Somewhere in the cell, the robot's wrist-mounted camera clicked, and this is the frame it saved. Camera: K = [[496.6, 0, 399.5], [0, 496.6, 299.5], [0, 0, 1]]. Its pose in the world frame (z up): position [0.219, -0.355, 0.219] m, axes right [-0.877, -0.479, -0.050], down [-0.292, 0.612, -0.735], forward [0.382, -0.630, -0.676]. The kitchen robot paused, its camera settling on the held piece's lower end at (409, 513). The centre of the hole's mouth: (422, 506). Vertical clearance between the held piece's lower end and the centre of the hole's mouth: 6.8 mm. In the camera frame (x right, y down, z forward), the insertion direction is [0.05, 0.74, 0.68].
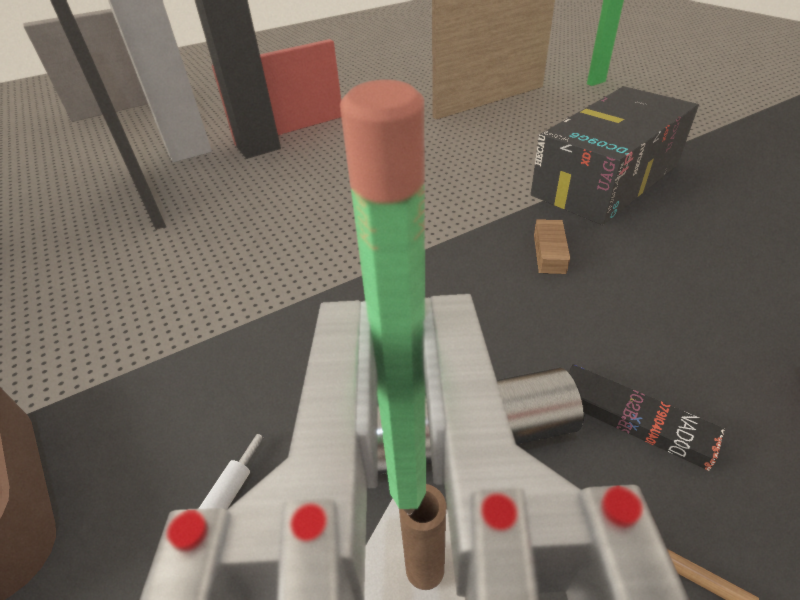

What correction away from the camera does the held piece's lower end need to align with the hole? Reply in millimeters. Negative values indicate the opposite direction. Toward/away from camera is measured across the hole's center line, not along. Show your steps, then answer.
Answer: Leading end at (409, 513), hole at (422, 506)
Gap along the axis ≈ 6.8 mm
Pushed straight in, it lands at (410, 522)
Its miss has a component of 15.7 px towards the camera
Scale that way ≈ 3.07 px/mm
Offset = 15.7 / 3.07 = 5.1 mm
Final answer: 5.1
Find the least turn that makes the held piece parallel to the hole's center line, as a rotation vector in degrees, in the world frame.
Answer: [2, 2, 0]
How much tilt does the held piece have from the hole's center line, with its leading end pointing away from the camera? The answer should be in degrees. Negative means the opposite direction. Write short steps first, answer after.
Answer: If it were straight, the held piece would be seen about 24° from end-on
It's seen about 21° from end-on
Its rear end leans 24 - 21 = 3° towards the camera, so its leading end points away from the camera
Final answer: 3
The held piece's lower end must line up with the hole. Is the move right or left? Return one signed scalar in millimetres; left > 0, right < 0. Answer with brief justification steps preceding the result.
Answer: Leading end at (409, 513), hole at (422, 506)
Gap along the axis ≈ 6.8 mm
Pushed straight in, it lands at (410, 522)
Its miss has a component of 13.3 px left
Scale that way ≈ 3.09 px/mm
Offset = 13.3 / 3.09 = 4.3 mm
Final answer: -4.3
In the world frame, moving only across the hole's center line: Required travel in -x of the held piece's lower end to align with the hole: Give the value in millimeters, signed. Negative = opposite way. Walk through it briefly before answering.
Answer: Move right ≈ 4.3 mm, along [-0.86, -0.51, 0.00]
Move away from the camera ≈ 5.1 mm, along [0.51, -0.86, 0.00]
x: 4.3 × -0.86 + 5.1 × 0.51 = -1.1 mm
Final answer: 1.1
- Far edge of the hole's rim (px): (421, 490)
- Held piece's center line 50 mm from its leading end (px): (403, 431)
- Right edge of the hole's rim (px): (439, 505)
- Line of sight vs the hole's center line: 25°
